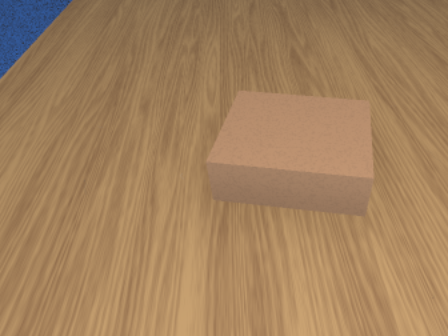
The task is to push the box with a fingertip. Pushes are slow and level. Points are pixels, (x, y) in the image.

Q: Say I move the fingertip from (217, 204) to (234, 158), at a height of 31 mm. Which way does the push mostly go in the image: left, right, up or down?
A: up

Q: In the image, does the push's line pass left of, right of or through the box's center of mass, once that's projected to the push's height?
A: Left of it

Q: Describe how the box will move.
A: It slides, and turns clockwise by about 20° (seen from above).
